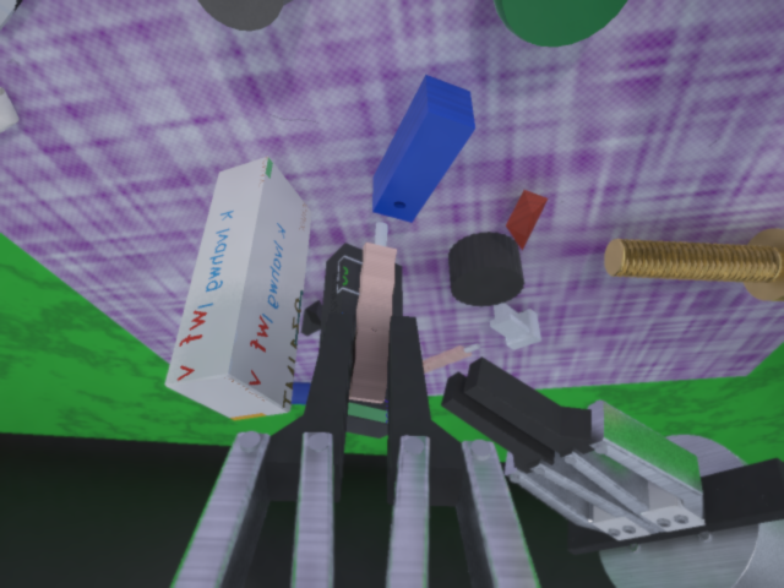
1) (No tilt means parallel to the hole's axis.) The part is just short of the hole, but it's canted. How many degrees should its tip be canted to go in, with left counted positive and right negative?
+4.1°

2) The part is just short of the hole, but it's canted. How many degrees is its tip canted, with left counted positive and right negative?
-4.1°

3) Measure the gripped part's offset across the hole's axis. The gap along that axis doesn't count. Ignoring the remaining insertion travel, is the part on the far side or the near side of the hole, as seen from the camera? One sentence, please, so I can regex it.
It is on the far side.

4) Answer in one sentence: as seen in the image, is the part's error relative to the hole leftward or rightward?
Its error is leftward.

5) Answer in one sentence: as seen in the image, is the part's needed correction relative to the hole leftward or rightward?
Its needed correction is rightward.

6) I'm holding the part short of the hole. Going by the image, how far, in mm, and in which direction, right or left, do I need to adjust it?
6.2 mm, right

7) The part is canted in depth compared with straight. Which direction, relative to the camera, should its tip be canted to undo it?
Away from the camera

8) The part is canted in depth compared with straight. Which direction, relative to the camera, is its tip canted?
Toward the camera

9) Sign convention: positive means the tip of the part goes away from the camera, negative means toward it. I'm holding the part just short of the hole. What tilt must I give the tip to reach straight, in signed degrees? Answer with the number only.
9.2
